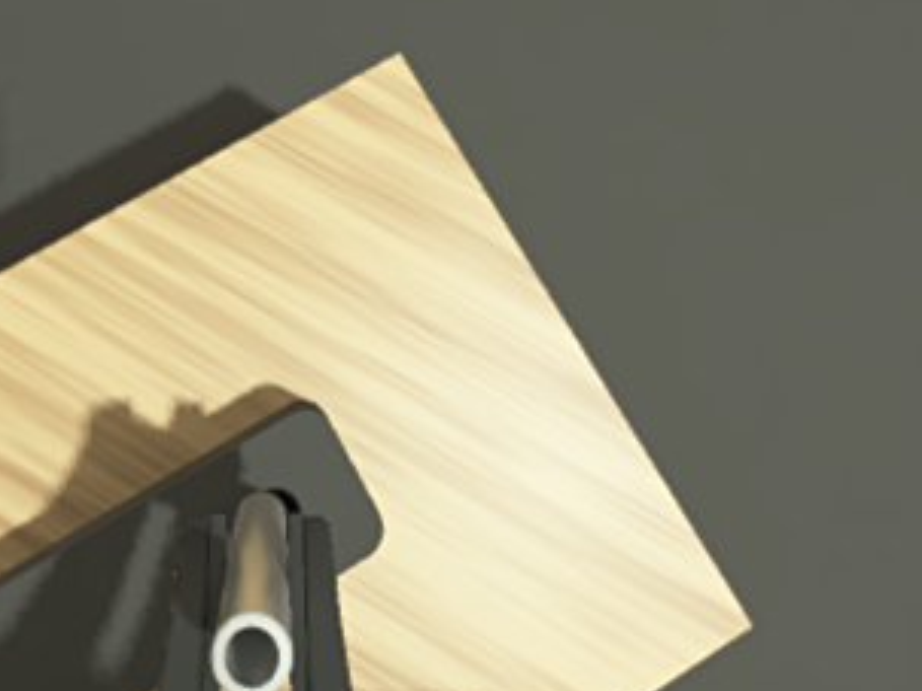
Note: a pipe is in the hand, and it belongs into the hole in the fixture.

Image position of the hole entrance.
(276, 515)
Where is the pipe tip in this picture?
(261, 517)
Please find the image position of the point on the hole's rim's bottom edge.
(276, 542)
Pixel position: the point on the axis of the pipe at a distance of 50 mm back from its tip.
(252, 641)
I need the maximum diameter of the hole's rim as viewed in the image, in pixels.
54 px
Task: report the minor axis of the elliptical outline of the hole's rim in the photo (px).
49 px
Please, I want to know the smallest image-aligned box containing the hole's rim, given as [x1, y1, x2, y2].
[251, 488, 300, 542]
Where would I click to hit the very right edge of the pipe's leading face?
(285, 517)
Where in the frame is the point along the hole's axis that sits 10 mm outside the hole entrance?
(276, 531)
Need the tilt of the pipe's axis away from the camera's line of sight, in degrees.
11.0°
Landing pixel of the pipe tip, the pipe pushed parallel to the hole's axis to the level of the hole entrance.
(261, 517)
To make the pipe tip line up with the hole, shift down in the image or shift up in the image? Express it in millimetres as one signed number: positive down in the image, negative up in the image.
0
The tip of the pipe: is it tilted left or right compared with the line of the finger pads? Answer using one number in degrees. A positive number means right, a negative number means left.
0.4
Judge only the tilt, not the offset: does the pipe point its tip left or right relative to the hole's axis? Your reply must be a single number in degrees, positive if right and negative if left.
0.3
